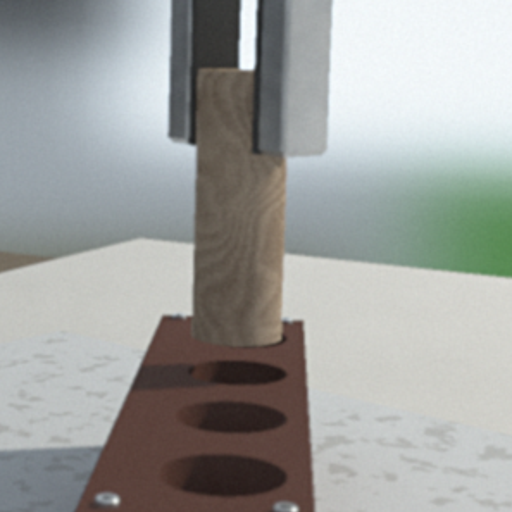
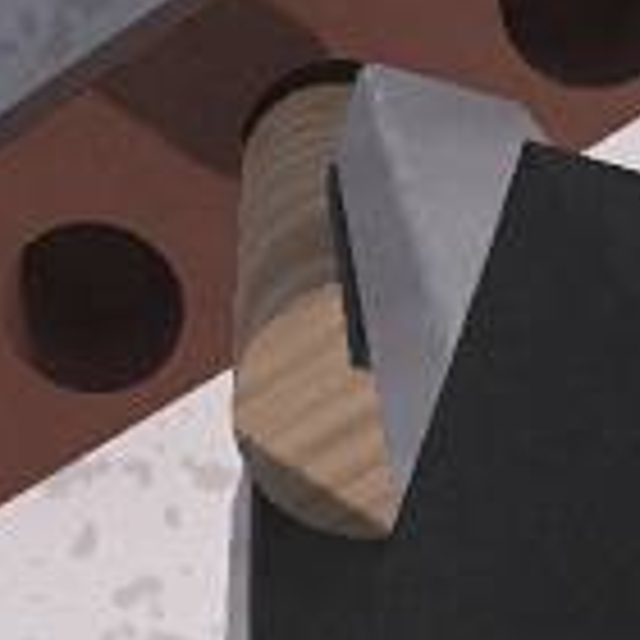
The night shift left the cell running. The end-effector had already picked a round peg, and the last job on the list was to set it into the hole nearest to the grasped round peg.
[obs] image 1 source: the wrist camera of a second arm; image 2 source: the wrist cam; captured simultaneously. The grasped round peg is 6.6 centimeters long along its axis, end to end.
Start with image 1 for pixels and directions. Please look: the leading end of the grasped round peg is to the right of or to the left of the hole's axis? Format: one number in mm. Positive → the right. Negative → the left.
-0.6
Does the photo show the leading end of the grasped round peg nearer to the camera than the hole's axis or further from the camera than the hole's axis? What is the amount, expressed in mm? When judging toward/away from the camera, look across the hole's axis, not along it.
Nearer, 0.6 mm
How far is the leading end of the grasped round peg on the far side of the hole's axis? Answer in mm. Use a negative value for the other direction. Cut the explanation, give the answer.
-0.6
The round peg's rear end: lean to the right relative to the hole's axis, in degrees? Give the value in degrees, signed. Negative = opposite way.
0
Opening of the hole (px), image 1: (237, 372)
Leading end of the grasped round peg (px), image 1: (236, 335)
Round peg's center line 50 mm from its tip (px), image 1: (242, 137)
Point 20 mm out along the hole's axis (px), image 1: (239, 294)
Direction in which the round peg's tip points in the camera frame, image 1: [-0.02, 0.99, 0.13]
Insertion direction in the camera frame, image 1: [-0.02, 0.99, 0.13]
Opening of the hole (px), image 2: (337, 154)
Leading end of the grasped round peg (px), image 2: (334, 173)
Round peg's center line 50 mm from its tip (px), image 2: (363, 329)
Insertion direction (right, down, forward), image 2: [0.00, -0.35, 0.94]
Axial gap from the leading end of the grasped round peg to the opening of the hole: 9.5 mm
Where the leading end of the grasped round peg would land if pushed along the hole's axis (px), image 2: (330, 153)
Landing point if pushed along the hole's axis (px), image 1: (235, 372)
